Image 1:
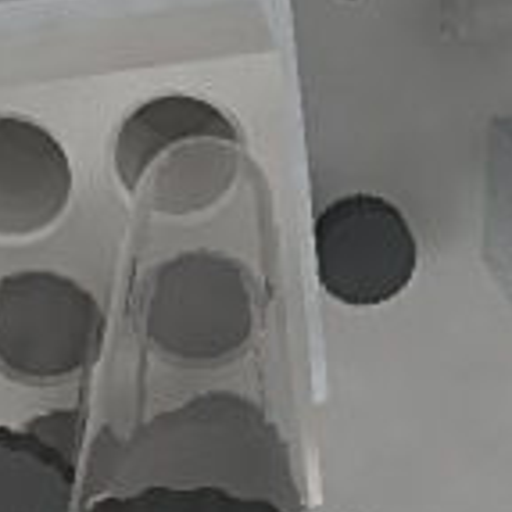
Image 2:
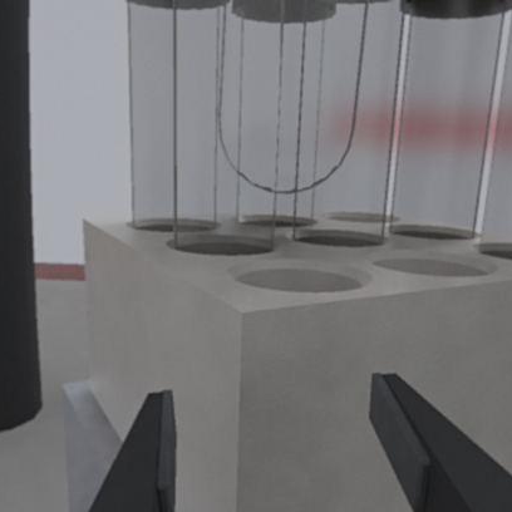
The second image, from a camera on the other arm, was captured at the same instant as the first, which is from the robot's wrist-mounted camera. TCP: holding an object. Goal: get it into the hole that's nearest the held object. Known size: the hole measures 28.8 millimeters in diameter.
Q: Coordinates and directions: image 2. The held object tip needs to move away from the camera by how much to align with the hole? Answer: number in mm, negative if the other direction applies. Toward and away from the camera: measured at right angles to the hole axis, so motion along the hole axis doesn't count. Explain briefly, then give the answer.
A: Image 2: leading end at (280, 192), hole at (299, 273)
Image 1: leading end at (204, 183), hole at (177, 158)
Let g be the gap along the axis, d the offset away from image 2's camera, and s the offset to the right in image 2
s ≈ -4.9 mm
In image 2 it looks 17.0 mm out along the axis: 0.98 g + 0.22 d = 17.0
In image 1 it looks 5.2 mm out along the axis: 0.32 g + 0.86 d - 0.39 s = 5.2
Solving: g = 18.0 mm, d = -2.9 mm
Answer: 2.9
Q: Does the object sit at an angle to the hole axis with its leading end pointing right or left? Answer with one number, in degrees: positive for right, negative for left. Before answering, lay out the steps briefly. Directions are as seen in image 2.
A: Leading end at (280, 192)
30 mm back along its center line: (292, 39)
If it were straight, that would be at (287, 38)
The difference has a component of 5.2 px right
At about 5.05 px/mm, that's 5.2 / 5.05 = 1.0 mm
Its rear end leans asin(1.0 / 30) = 2° that way, so its leading end points left
Answer: -2
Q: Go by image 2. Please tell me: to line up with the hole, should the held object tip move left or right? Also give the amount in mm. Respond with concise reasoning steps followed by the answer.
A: Leading end at (280, 192), hole at (299, 273)
Gap along the axis ≈ 18.2 mm
Pushed straight in, it lands at (276, 275)
Its miss has a component of 22.0 px left
Scale that way ≈ 4.51 px/mm
Offset = 22.0 / 4.51 = 4.9 mm
Answer: right, 4.9 mm
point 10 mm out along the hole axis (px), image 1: (177, 173)
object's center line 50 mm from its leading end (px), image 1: (200, 285)
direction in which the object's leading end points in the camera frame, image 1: [0.06, -0.36, 0.93]
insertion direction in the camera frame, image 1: [0.02, -0.36, 0.93]
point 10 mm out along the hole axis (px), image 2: (301, 229)
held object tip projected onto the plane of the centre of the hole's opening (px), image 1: (202, 155)
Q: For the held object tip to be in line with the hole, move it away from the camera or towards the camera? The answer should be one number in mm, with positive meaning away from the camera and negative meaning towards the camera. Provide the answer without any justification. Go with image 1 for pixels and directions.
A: 0.5
